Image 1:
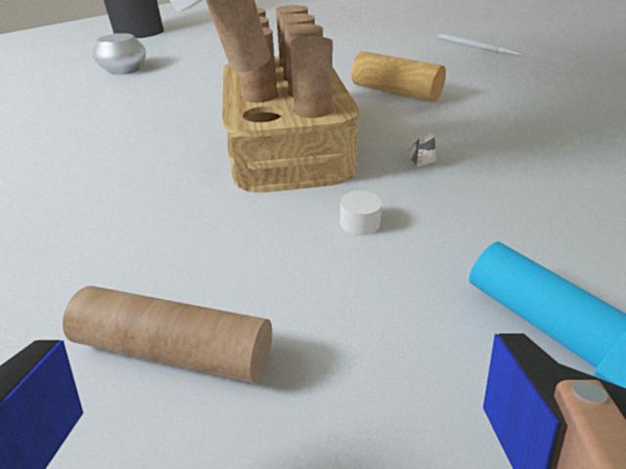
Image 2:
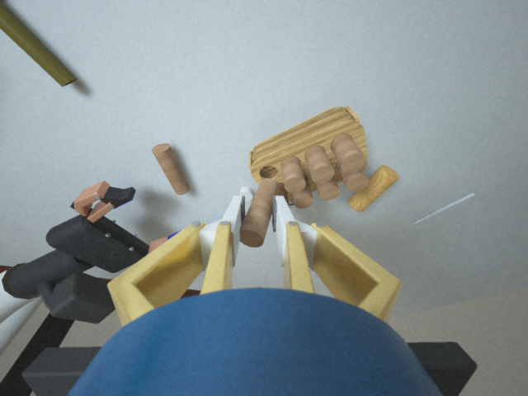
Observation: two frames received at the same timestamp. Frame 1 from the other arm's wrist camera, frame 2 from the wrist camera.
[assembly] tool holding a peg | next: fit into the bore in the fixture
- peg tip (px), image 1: (249, 60)
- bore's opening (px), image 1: (262, 114)
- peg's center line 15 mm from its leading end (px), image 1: (239, 27)
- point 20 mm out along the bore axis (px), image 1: (258, 72)
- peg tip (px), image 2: (269, 186)
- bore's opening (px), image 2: (268, 173)
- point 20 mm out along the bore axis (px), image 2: (269, 185)
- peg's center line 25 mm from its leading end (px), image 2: (263, 203)
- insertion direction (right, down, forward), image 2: [-0.01, -0.71, 0.70]
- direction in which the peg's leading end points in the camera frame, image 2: [0.23, -0.62, 0.74]
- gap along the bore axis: 25 mm
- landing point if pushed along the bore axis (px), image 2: (268, 170)
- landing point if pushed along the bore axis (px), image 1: (255, 113)

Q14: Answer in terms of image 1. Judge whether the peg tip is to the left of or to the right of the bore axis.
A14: left

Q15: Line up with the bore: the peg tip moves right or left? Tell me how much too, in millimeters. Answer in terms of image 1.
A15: 3 mm right

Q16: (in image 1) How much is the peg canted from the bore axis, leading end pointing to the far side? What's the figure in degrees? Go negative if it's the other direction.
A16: 10.6

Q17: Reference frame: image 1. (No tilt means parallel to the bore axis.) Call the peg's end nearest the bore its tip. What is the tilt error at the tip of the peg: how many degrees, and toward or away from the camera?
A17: 10.6° away from the camera

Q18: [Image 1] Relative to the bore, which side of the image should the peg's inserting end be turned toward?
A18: Left

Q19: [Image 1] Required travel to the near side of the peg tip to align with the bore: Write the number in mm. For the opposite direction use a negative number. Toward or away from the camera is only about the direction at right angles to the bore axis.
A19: 2

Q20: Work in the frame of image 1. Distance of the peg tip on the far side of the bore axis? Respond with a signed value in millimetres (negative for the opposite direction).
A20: 2

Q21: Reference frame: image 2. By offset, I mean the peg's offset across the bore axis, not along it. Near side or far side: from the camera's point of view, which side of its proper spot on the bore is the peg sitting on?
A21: Near side

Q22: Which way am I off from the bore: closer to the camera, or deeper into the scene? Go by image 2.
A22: Closer to the camera.
